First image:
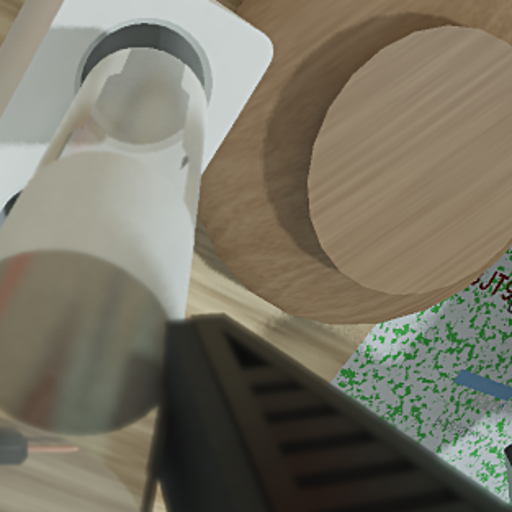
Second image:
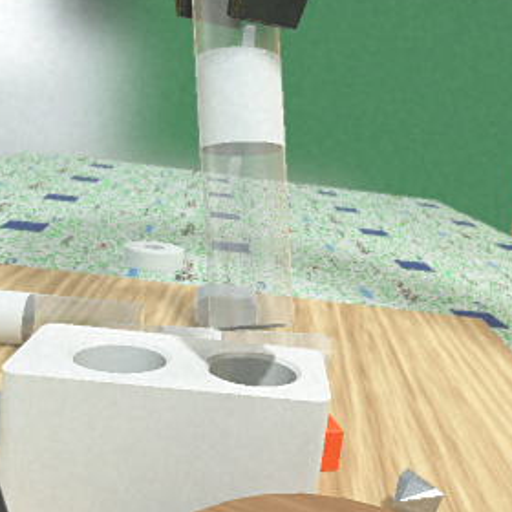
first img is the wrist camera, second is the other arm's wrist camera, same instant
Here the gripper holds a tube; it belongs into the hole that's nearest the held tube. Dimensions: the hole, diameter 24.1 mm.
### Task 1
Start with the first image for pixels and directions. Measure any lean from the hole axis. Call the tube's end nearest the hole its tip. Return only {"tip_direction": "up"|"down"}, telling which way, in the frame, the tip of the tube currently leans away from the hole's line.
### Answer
{"tip_direction": "up"}
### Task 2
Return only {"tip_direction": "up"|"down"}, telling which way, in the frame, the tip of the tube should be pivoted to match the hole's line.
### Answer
{"tip_direction": "down"}
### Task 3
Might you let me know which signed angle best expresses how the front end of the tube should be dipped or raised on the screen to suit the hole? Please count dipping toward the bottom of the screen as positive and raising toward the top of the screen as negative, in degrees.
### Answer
+2.5°
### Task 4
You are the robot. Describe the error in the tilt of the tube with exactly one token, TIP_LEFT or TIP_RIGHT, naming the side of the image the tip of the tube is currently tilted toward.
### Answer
TIP_RIGHT
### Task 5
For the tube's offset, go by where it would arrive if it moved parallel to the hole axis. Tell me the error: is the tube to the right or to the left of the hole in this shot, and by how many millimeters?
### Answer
To the left, 2.3 millimeters
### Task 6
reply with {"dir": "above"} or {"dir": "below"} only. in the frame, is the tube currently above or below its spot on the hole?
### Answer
{"dir": "below"}
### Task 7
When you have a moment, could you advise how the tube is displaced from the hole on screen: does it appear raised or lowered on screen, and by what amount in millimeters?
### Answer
Lowered, 0.7 mm
